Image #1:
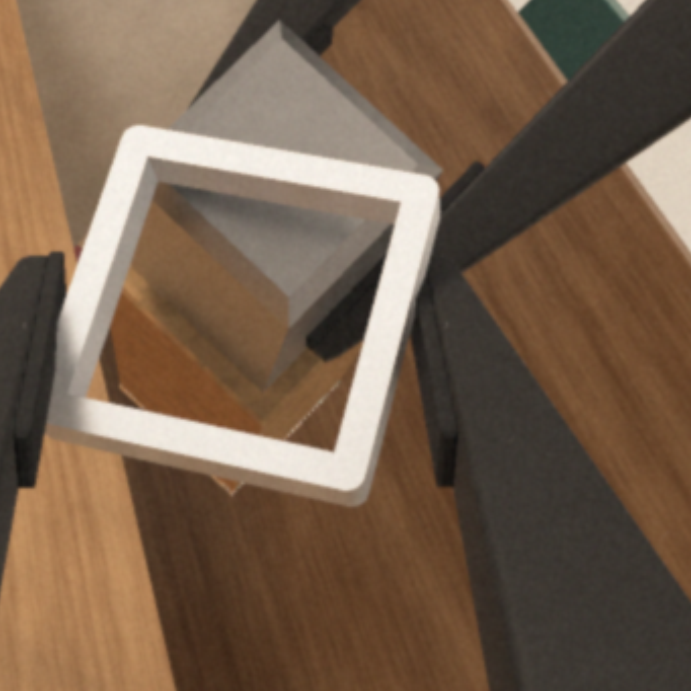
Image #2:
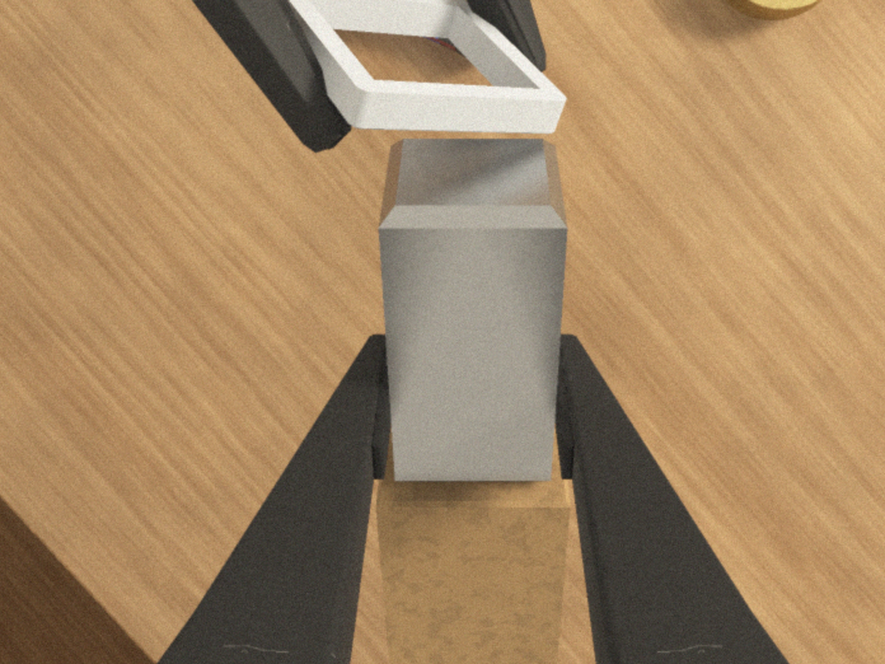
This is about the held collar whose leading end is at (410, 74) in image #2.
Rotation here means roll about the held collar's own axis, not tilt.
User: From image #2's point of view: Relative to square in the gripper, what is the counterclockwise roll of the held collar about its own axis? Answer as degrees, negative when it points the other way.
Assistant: -16
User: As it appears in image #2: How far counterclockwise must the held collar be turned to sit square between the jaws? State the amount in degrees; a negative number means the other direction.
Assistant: 16
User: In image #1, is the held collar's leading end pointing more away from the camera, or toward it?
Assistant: Away
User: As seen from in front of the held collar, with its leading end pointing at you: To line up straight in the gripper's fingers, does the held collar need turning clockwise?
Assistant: Yes
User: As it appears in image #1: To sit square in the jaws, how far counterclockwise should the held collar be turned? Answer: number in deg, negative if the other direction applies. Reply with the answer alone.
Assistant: 16
